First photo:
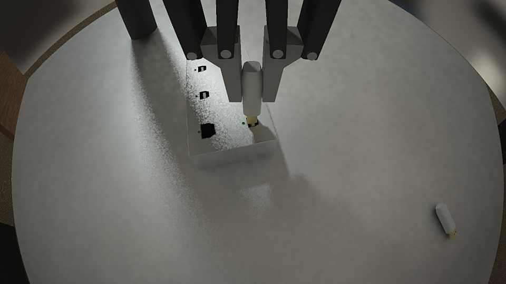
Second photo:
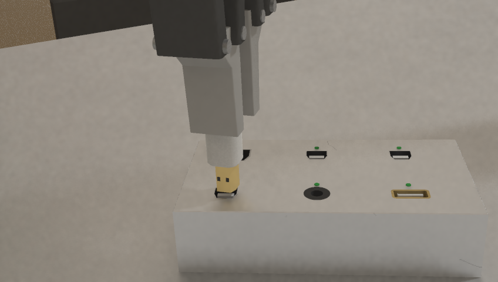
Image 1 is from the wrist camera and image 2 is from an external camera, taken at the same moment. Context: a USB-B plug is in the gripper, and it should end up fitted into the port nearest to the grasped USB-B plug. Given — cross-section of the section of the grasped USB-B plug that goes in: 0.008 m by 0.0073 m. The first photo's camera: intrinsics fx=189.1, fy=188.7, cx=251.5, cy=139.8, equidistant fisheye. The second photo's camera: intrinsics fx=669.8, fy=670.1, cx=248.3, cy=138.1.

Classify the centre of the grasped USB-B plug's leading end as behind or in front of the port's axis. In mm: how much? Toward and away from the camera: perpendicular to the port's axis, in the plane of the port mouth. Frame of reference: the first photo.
Behind, 1 mm
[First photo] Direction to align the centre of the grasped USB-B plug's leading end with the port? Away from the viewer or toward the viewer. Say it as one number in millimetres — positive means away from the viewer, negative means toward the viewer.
-1
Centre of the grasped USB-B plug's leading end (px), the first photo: (251, 119)
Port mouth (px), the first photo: (252, 121)
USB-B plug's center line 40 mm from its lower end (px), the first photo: (251, 79)
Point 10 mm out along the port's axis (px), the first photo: (252, 113)
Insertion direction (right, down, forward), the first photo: [0.00, 0.47, 0.88]
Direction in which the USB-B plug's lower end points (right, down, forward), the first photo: [0.00, 0.47, 0.88]
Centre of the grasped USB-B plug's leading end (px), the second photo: (227, 188)
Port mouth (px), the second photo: (225, 192)
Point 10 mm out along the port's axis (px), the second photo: (224, 170)
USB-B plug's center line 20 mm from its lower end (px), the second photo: (224, 141)
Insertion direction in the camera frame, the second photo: [0.04, 0.91, 0.42]
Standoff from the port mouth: 2 mm
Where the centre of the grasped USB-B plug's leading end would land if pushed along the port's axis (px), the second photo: (227, 192)
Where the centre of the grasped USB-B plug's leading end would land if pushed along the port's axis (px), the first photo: (251, 120)
